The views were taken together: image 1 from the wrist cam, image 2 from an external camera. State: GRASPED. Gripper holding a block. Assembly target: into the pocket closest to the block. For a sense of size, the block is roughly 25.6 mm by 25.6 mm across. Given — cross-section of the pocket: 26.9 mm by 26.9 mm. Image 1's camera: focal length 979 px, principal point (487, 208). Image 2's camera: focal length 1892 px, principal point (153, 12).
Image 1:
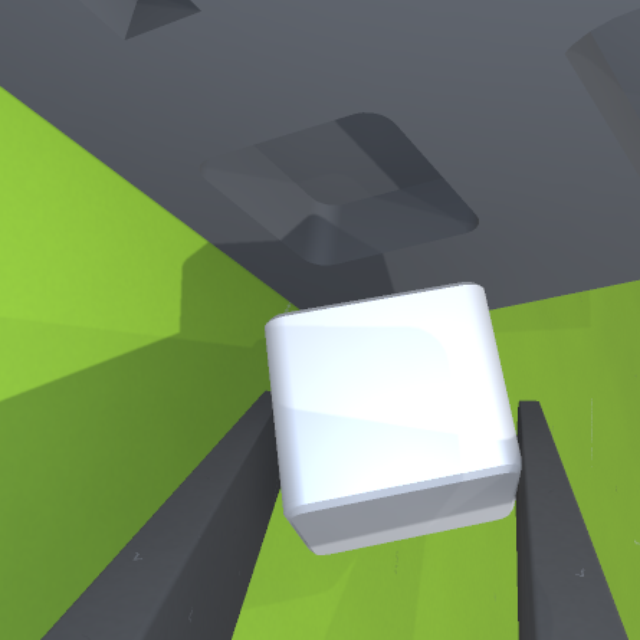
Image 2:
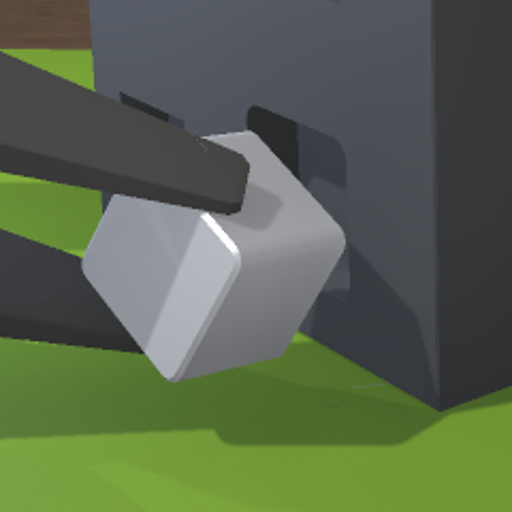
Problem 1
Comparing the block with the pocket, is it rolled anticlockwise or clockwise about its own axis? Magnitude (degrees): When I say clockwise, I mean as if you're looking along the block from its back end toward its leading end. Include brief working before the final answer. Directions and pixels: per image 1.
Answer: Across its leading end, its midline runs from (283, 353) to (475, 319)
Matched to the pocket, that would run from (300, 367) to (465, 303)
So it's rolled about 27° clockwise
Answer: clockwise, 27 degrees
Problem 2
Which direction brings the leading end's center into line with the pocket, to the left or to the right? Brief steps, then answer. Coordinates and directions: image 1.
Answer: Leading end at (380, 336), pocket at (343, 197)
Gap along the axis ≈ 13.9 mm
Pushed straight in, it lands at (390, 241)
Its miss has a component of 51.5 px to the right
Scale that way ≈ 7.81 px/mm
Offset = 51.5 / 7.81 = 6.6 mm
Answer: left
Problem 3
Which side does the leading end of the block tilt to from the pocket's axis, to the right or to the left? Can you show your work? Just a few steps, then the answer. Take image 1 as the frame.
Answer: Leading end at (380, 336)
20 mm back along its center line: (406, 495)
If it were straight, that would be at (365, 495)
The difference has a component of 42.1 px to the right
At about 8.73 px/mm, that's 42.1 / 8.73 = 4.8 mm
Its back end leans asin(4.8 / 20) = 14° that way, so its leading end points to the left
Answer: left
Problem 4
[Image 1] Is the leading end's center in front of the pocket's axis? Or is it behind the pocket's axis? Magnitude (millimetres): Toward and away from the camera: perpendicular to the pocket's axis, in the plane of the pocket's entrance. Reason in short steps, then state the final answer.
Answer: Image 1: leading end at (380, 336), pocket at (343, 197)
Image 2: leading end at (265, 243), pocket at (296, 201)
Let g be the gap along the axis, d the offset away from image 1's camera, and s the offset to the right in image 1
s ≈ 6.6 mm
In image 1 it looks 16.6 mm out along the axis: 0.83 g + 0.55 d - 0.02 s = 16.6
In image 2 it looks 4.8 mm across the axis (down is positive): 0.87 d - 0.49 s = 4.8
Solving: g = 14.0 mm, d = 9.2 mm
Answer: behind, 9.2 mm
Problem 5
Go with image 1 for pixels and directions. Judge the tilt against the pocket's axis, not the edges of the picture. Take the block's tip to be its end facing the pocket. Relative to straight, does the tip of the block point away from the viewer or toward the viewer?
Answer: toward
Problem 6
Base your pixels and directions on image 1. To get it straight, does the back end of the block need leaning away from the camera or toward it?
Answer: Toward the camera
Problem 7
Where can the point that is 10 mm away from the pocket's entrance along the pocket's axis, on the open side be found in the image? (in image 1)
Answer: (334, 267)
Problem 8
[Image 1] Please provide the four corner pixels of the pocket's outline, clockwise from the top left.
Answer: (187, 164), (379, 106), (487, 228), (315, 269)
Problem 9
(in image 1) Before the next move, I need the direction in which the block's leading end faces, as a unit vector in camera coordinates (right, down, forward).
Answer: [-0.20, -0.86, 0.47]
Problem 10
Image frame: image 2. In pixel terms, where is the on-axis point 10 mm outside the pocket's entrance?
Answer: (244, 215)
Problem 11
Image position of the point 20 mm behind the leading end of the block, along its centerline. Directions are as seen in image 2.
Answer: (167, 261)
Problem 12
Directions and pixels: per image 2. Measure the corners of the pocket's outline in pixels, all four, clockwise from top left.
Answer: (245, 100), (345, 142), (350, 306), (252, 254)
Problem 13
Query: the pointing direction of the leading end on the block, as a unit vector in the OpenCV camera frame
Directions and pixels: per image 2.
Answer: [0.74, -0.05, 0.67]
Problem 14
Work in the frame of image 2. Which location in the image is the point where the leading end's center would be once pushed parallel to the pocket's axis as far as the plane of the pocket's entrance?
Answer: (339, 221)
